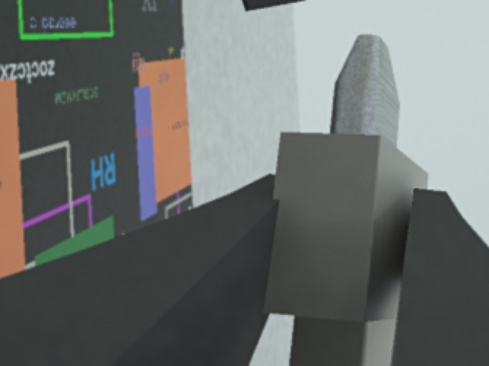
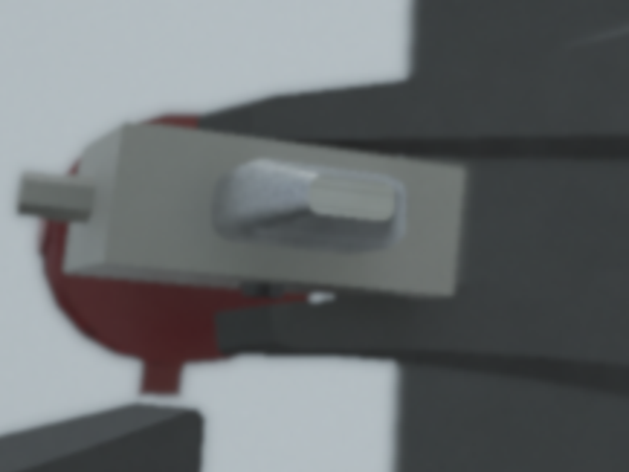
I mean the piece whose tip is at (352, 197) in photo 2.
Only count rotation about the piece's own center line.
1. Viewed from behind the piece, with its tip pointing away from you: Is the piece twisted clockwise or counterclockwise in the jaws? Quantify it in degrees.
Counterclockwise, 11.4°
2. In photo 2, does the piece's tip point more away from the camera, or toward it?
Toward
